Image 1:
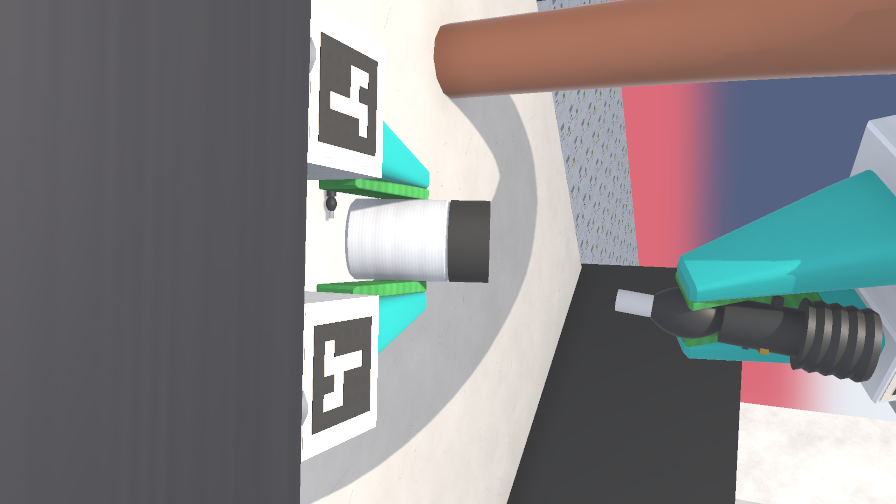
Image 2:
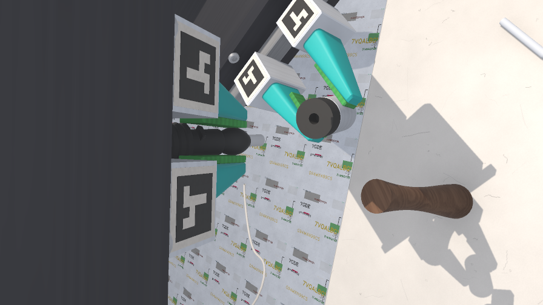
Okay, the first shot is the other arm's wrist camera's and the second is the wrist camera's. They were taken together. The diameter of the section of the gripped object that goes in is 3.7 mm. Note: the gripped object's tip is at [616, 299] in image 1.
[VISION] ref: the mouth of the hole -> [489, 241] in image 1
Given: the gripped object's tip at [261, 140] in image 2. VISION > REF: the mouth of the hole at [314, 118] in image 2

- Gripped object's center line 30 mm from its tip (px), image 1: [816, 336]
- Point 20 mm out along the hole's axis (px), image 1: [606, 244]
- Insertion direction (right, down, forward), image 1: [-1.00, -0.02, 0.07]
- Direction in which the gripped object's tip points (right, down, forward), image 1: [-0.93, -0.16, 0.33]
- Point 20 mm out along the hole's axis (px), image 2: [285, 124]
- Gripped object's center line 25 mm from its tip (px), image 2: [191, 143]
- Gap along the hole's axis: 21.6 mm
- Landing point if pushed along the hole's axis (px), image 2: [293, 131]
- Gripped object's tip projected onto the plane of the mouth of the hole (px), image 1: [488, 296]
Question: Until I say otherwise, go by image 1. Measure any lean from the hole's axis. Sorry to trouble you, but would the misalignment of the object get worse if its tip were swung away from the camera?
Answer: Yes
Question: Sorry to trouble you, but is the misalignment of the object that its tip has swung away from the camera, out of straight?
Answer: Yes
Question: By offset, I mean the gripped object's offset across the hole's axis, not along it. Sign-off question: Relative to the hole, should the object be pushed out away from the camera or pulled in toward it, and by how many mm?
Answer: Out away from the camera, 2.0 mm
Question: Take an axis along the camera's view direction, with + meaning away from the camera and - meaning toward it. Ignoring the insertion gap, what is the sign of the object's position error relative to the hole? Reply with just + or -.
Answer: -
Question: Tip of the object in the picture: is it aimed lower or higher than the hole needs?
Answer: higher
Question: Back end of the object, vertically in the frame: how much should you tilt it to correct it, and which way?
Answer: 8°, up
